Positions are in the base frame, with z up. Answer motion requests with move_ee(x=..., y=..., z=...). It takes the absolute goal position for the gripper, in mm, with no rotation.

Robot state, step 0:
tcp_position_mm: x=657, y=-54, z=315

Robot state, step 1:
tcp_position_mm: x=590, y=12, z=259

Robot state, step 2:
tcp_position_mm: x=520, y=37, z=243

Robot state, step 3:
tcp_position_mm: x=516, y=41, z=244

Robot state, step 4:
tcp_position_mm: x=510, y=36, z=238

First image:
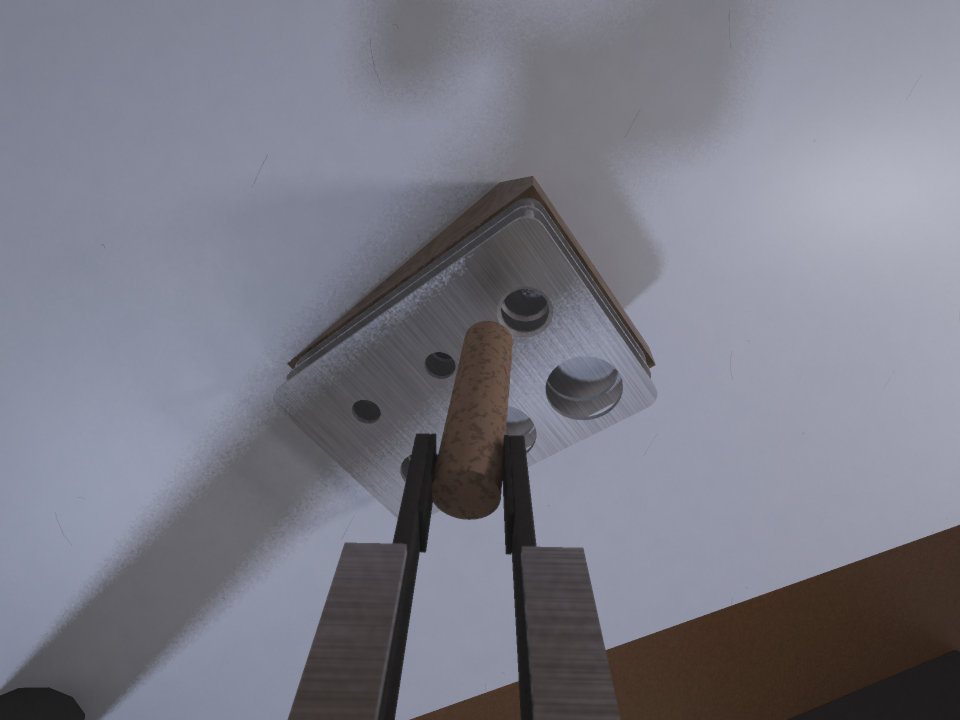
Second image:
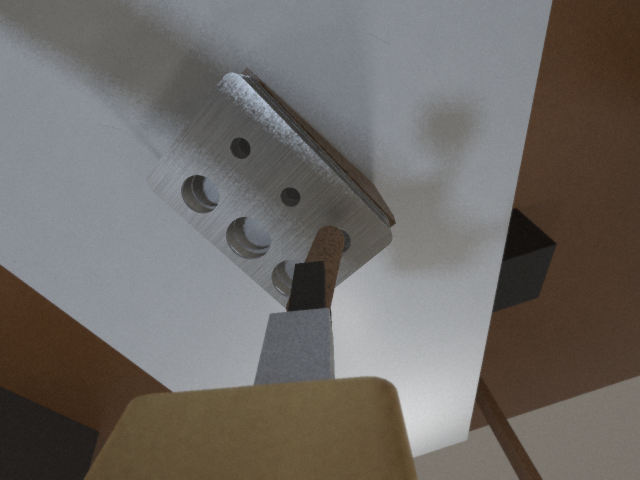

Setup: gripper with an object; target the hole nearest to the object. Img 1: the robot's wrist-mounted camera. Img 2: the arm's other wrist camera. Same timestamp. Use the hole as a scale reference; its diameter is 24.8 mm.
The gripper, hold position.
move_ee(x=510, y=36, z=238)
